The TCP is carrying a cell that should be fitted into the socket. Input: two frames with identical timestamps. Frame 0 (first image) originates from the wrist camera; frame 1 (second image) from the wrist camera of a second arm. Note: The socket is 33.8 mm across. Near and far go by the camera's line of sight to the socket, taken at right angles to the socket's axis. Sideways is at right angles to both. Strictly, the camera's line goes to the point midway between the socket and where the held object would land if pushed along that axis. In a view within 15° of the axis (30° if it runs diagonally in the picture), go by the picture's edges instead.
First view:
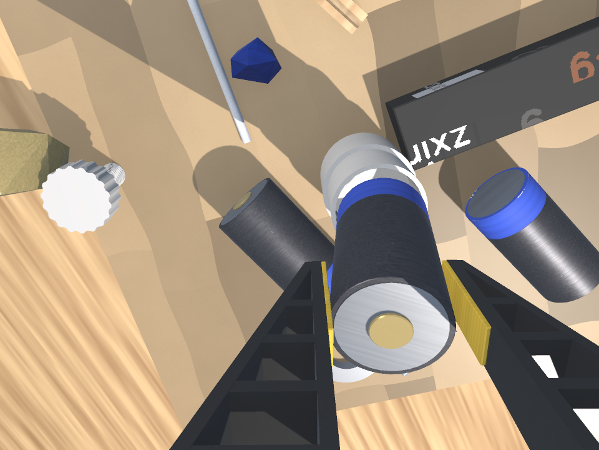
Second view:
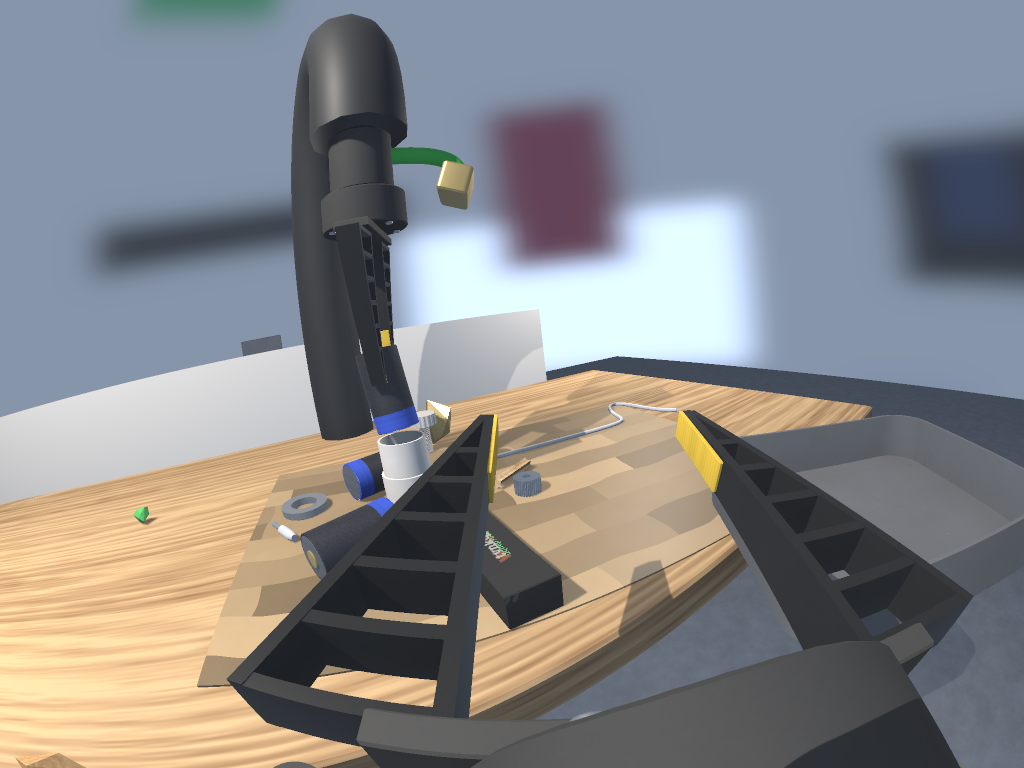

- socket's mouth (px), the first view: [379, 211]
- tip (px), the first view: [381, 218]
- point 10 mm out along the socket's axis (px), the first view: [383, 219]
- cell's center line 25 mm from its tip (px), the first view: [384, 254]
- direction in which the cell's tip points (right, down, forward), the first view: [0.12, -0.49, 0.87]
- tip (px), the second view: [398, 428]
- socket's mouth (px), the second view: [400, 437]
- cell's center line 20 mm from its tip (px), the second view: [390, 403]
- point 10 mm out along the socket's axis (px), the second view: [398, 425]
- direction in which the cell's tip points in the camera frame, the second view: [0.27, 0.96, 0.09]
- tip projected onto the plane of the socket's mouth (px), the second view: [400, 437]
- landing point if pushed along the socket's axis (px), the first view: [378, 211]
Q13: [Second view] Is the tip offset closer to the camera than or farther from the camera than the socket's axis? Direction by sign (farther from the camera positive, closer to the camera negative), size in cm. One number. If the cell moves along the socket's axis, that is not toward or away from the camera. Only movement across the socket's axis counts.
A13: 0.02
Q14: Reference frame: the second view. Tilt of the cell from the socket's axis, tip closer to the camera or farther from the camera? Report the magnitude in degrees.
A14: 8 degrees closer
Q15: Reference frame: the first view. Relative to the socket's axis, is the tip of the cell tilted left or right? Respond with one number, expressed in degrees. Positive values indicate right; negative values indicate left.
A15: 9
